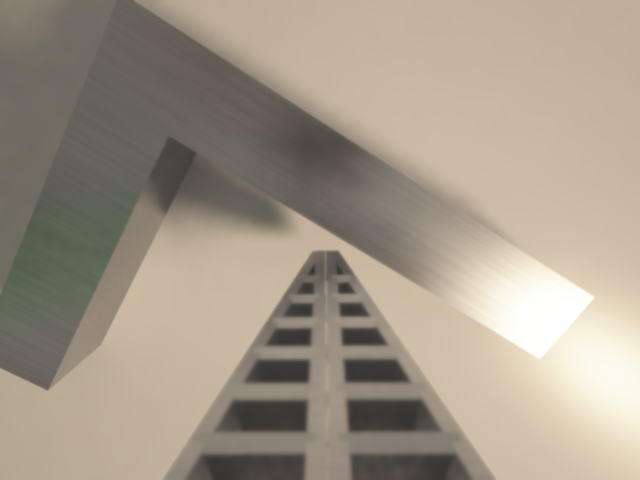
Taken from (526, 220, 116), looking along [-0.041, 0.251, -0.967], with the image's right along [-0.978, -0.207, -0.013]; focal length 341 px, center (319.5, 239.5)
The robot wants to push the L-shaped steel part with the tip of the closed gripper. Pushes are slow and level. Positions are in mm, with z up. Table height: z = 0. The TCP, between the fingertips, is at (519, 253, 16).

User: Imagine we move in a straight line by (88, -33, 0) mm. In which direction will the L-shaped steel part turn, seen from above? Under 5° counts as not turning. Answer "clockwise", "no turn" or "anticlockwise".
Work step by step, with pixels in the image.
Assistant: The push goes from (325, 263) to (37, 87).
In the image, it goes mostly left.
The center of mass is at (251, 212).
The push's line passes through the center of mass.
Pushing left, through the center of mass, slides it with almost no turn.
Answer: no turn
